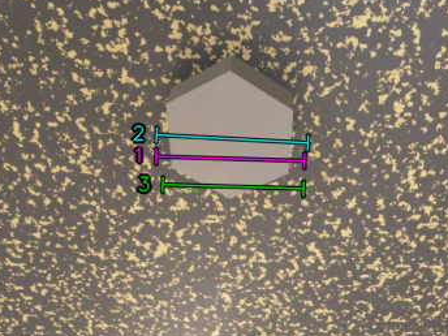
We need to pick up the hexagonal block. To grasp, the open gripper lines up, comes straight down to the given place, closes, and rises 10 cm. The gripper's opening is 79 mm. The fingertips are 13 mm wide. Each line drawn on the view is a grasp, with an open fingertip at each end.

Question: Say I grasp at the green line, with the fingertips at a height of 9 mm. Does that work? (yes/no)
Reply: no
